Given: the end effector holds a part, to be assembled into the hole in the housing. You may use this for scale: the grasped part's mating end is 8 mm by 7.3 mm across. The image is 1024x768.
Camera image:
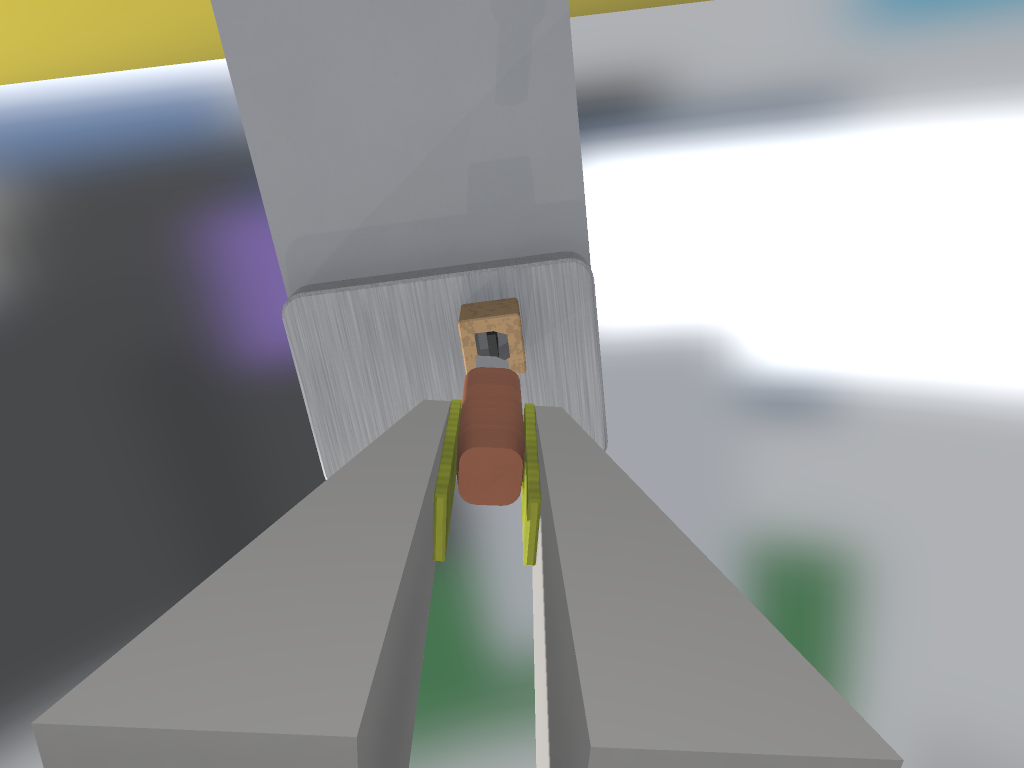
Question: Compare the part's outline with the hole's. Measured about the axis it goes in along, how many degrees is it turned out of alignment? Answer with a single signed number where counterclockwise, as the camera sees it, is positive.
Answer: -11 degrees
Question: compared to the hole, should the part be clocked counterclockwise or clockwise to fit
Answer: counterclockwise
